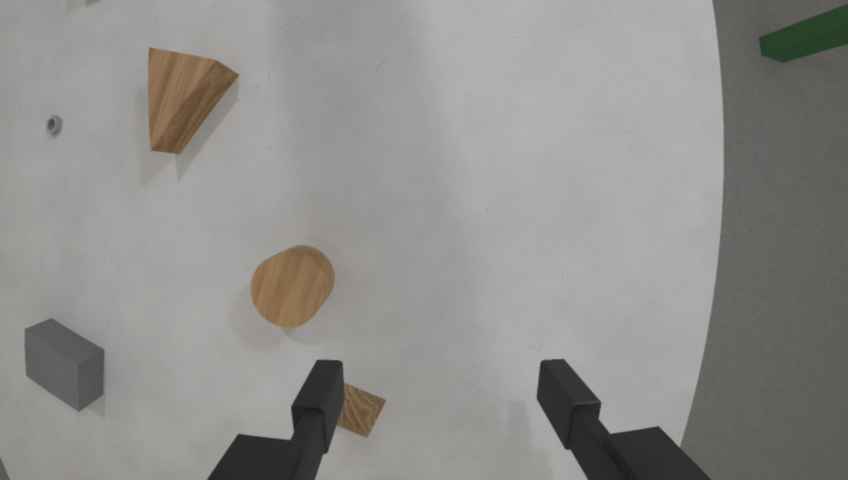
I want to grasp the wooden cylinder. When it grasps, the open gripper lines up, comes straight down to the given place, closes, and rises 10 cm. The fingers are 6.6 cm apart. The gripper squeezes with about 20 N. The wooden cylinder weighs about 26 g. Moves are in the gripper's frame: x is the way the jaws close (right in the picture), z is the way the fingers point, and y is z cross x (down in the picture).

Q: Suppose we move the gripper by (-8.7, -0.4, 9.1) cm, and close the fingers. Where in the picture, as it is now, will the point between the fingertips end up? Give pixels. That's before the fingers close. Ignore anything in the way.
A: (274, 297)

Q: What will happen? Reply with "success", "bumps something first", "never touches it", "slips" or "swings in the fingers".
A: success

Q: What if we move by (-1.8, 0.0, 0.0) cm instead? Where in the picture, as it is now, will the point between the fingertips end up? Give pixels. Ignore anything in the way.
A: (387, 382)

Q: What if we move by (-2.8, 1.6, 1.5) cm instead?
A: (365, 402)

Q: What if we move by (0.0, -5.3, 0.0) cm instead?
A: (446, 225)

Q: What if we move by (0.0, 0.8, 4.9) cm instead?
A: (435, 351)
